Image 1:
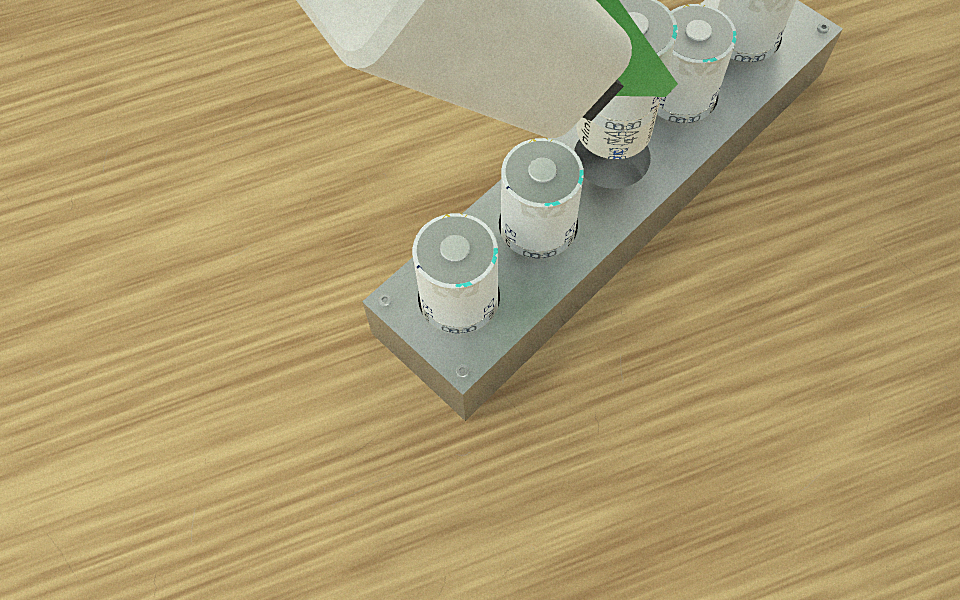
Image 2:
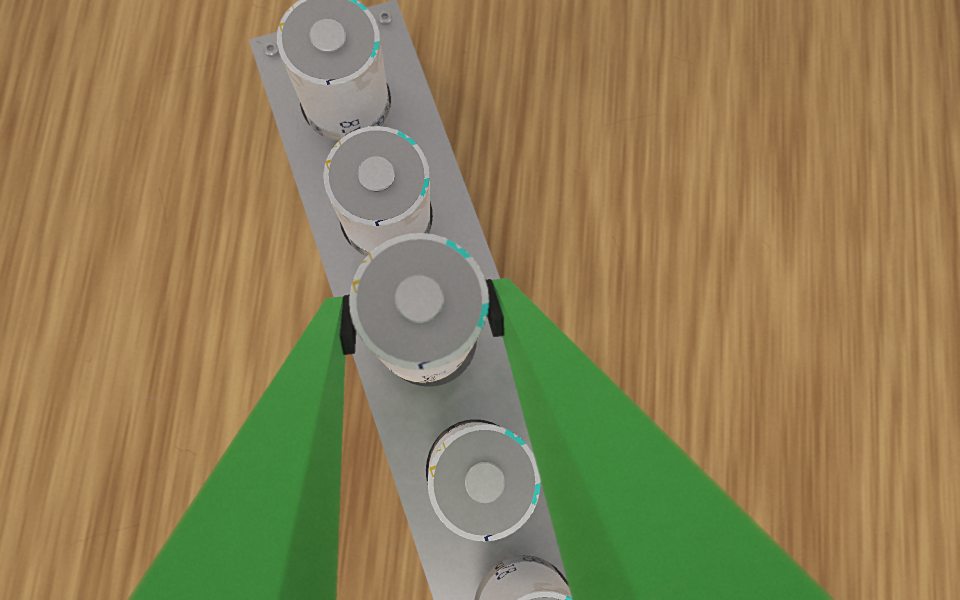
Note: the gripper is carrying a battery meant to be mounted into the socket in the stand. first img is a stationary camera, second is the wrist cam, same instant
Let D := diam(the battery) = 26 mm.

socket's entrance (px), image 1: (612, 156)
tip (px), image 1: (614, 128)
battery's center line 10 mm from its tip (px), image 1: (617, 110)
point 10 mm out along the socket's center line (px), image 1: (615, 139)
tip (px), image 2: (423, 333)
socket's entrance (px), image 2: (429, 338)
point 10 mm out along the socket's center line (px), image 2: (429, 334)
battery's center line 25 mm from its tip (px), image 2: (421, 319)
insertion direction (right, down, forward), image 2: [-0.07, 0.18, 0.98]
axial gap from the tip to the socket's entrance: 15 mm
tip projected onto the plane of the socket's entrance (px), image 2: (424, 339)
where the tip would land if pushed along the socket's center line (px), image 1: (609, 153)
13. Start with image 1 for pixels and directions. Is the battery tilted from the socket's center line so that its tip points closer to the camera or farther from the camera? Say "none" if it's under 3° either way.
none
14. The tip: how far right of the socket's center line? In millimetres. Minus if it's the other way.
-1
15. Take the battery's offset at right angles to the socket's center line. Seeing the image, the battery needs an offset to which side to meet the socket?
The right
